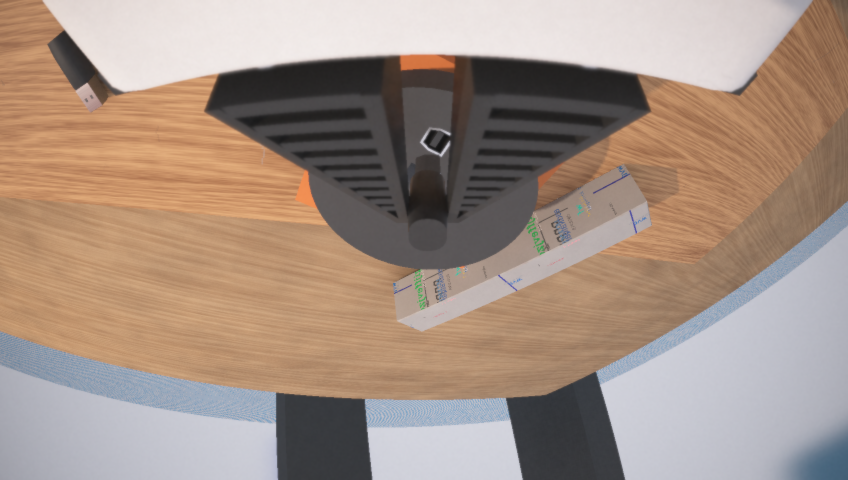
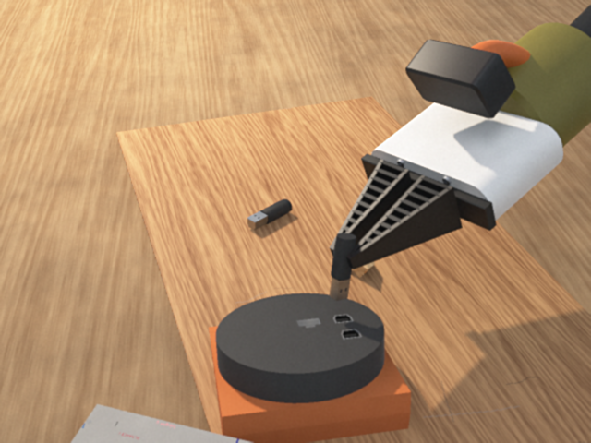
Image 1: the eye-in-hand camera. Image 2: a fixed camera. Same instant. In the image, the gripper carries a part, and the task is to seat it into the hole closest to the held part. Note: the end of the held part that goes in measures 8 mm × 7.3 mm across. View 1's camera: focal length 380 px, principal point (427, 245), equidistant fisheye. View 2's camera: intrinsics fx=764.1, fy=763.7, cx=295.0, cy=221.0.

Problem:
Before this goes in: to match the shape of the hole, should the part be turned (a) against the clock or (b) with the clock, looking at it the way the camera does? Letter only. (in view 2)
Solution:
b
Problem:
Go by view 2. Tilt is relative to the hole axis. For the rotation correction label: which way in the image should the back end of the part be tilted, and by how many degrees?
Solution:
Left, 8°
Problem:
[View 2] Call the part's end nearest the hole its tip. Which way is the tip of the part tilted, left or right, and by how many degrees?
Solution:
Left, 8 degrees
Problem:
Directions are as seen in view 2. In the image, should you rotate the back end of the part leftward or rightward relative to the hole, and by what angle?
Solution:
Leftward, 8°
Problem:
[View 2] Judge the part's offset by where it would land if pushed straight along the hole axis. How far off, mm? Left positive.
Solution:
2.5 mm
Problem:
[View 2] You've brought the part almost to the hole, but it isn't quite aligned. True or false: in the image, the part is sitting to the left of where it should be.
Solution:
True
